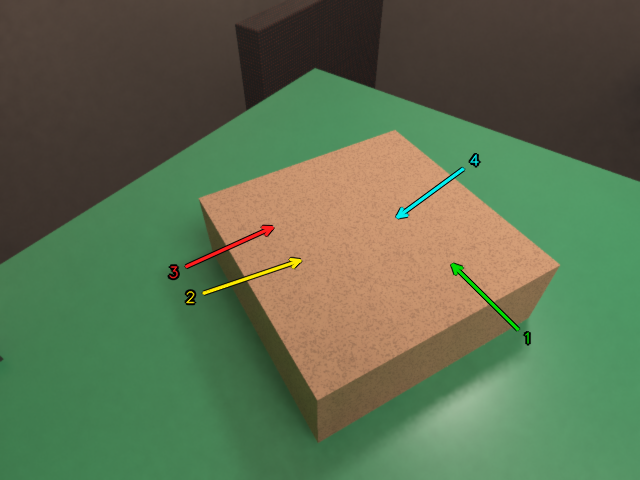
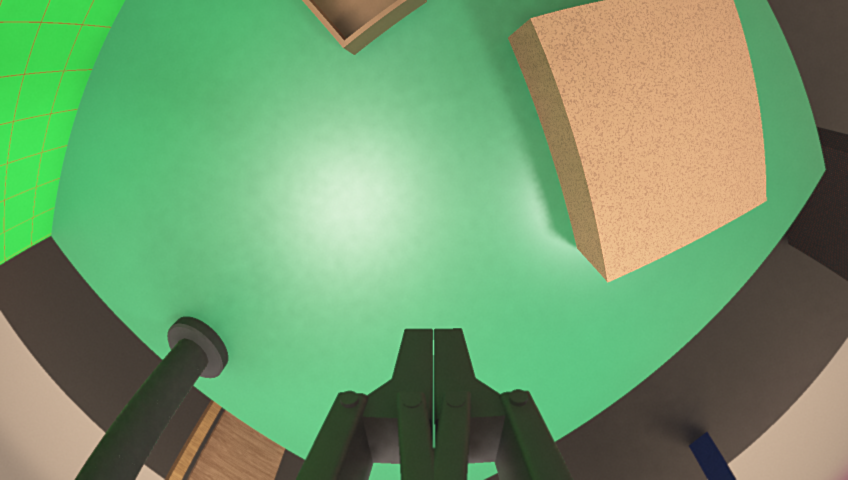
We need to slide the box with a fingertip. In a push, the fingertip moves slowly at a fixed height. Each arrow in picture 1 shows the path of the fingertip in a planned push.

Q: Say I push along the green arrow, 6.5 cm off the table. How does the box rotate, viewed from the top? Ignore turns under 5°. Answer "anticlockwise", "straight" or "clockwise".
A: anticlockwise
